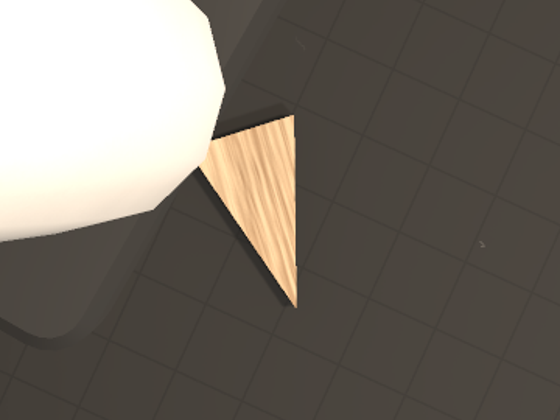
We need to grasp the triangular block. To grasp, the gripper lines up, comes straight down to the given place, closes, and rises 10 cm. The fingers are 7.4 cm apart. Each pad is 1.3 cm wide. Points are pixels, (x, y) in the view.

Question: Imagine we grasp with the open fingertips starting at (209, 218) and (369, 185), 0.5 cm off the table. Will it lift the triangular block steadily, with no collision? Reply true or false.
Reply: true
